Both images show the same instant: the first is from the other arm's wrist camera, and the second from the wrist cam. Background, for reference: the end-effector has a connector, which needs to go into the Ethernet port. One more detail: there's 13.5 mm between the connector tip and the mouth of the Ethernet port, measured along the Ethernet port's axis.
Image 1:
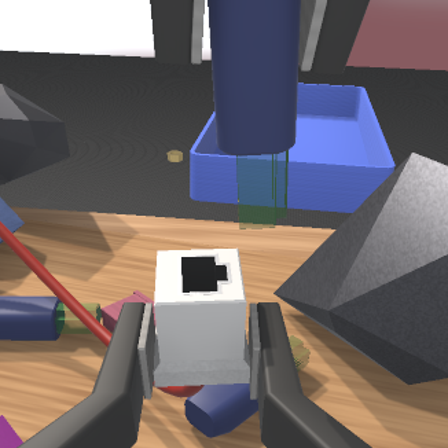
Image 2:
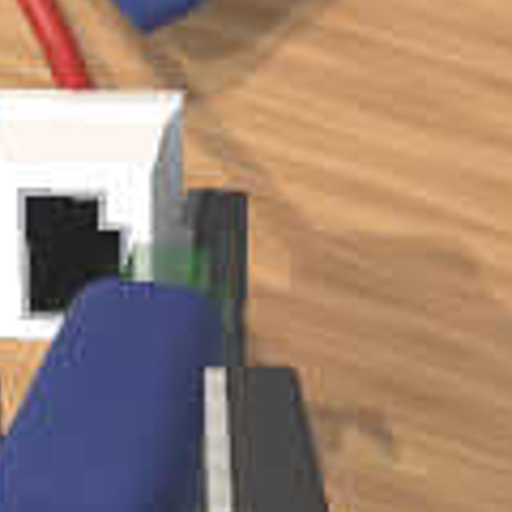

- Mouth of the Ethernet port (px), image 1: [199, 273]
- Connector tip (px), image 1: [256, 212]
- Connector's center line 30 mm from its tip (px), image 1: [253, 38]
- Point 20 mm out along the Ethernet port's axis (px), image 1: [196, 184]
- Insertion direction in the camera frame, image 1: [0.00, 0.75, 0.66]
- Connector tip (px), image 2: [168, 306]
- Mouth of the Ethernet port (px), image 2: [63, 256]
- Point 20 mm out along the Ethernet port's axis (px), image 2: [34, 335]
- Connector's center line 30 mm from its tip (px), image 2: [114, 458]
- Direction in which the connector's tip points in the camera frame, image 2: [0.16, -0.44, 0.89]
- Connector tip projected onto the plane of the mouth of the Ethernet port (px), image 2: [177, 254]
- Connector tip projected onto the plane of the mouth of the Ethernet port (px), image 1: [253, 270]

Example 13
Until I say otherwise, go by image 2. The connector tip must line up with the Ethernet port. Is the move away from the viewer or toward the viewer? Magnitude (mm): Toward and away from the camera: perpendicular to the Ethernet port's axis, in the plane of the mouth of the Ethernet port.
Away, 3.4 mm

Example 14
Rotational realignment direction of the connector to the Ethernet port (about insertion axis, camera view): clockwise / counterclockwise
counterclockwise

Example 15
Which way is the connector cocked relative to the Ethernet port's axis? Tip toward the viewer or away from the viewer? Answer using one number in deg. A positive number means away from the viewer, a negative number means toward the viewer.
-1

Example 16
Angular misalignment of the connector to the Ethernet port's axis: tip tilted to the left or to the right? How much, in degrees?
Right, 3 deg
